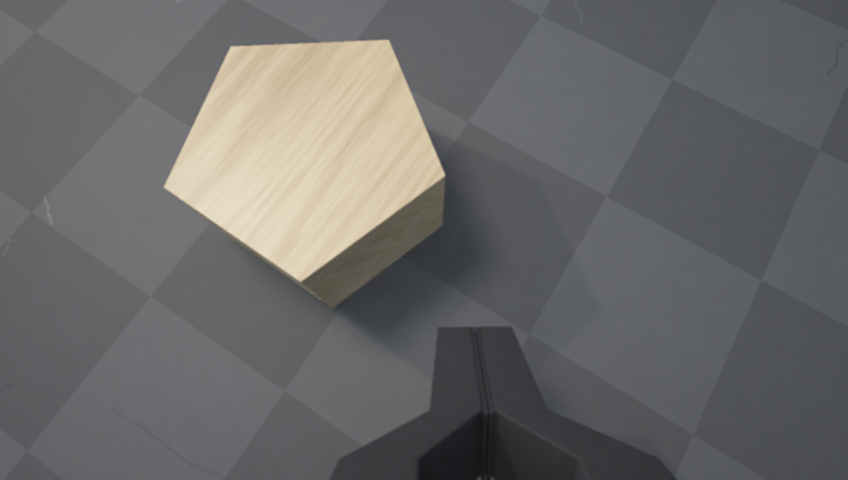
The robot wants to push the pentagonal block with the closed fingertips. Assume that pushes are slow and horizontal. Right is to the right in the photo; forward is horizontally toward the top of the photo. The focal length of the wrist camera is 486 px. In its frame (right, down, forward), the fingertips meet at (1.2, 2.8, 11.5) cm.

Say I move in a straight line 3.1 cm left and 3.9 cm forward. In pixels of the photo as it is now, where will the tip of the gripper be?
(352, 202)

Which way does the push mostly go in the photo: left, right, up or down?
up

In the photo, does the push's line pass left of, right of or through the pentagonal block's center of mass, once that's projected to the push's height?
Through it

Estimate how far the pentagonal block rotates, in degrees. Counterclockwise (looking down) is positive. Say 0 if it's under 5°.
0

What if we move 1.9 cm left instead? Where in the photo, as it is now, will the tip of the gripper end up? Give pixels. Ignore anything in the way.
(393, 355)

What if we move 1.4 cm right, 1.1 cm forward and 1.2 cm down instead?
(520, 317)
